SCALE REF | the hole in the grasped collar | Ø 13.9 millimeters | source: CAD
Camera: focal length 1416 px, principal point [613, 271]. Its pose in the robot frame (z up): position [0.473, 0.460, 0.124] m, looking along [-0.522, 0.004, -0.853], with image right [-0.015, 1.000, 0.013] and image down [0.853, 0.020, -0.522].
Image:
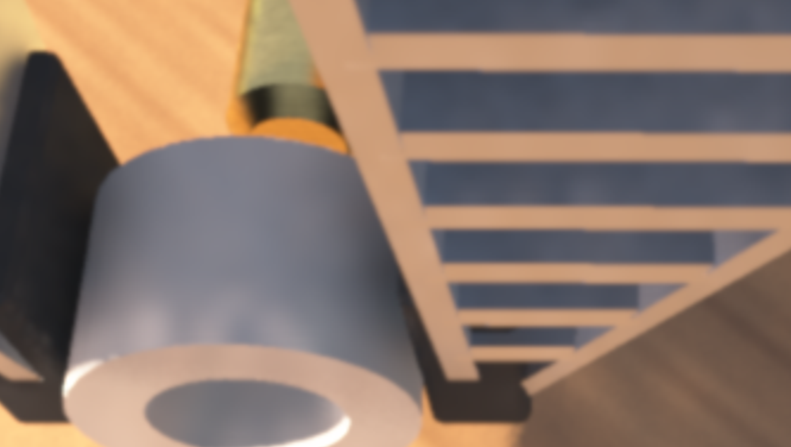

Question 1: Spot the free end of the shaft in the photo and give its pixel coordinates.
[297, 148]

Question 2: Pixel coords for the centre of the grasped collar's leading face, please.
[266, 223]

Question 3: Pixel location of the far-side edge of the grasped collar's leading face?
[256, 296]

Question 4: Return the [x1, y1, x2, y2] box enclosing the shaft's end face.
[247, 118, 346, 176]

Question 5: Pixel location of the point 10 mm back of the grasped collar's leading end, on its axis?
[254, 342]

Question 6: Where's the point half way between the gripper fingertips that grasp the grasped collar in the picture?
[285, 310]

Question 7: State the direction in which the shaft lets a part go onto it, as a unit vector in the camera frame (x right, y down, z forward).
[-0.01, -0.85, 0.52]

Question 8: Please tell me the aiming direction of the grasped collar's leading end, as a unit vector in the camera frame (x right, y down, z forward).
[-0.04, -0.88, 0.48]

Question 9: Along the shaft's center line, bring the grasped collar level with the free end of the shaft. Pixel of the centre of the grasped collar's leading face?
[282, 112]

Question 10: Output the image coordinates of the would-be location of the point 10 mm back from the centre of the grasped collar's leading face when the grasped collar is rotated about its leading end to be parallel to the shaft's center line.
[249, 339]

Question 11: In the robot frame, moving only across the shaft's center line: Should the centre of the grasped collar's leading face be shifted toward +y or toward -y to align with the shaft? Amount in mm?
0.3 mm +y

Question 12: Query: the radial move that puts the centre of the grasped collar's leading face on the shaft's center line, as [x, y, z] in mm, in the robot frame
[0.0, 0.3, -4.8]

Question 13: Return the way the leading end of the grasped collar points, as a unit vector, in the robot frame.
[-1.00, -0.05, 0.05]

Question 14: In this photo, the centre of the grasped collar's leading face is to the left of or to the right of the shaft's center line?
left

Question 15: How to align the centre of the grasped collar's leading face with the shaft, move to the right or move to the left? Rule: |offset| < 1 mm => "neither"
right

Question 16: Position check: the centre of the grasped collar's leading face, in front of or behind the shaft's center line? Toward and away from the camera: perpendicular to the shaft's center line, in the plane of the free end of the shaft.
in front

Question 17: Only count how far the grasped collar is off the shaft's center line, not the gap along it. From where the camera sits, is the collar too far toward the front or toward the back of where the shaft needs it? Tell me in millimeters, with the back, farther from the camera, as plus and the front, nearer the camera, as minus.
-4.6 mm

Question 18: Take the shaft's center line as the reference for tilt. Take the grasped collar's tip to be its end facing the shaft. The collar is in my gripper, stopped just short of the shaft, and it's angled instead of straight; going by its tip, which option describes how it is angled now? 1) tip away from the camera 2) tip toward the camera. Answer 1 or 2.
2

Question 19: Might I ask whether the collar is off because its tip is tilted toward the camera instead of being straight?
Yes
